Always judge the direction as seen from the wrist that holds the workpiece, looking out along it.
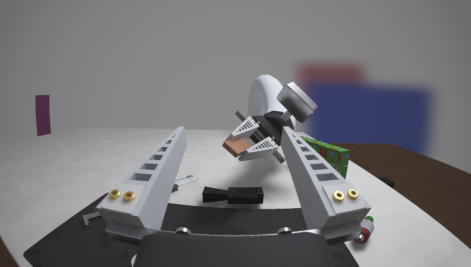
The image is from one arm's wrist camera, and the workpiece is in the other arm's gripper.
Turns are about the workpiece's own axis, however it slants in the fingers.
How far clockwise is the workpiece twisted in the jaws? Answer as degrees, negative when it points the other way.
9
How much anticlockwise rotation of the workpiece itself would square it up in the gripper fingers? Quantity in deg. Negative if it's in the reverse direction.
9
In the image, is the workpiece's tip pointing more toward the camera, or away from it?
Toward
